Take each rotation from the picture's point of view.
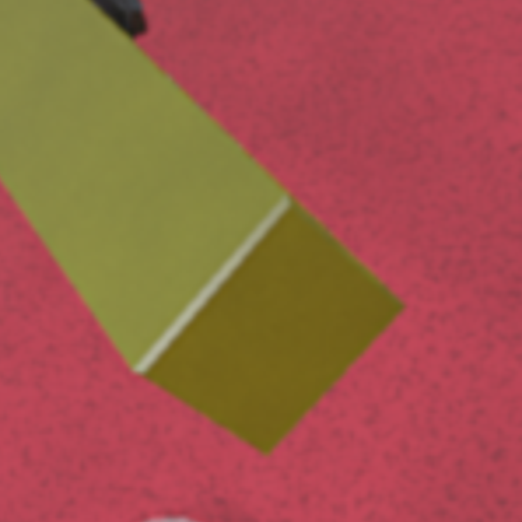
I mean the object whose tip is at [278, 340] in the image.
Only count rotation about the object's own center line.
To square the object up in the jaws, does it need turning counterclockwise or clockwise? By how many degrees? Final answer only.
31.4° clockwise

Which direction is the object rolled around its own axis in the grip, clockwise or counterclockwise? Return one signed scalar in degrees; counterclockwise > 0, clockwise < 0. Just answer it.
+31.4
